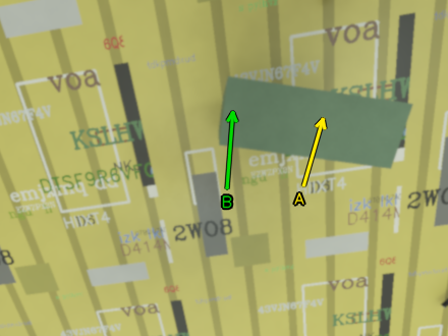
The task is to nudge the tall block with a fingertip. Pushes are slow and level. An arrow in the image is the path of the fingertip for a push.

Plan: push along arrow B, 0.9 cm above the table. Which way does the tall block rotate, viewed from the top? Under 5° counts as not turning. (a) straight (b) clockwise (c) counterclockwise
b
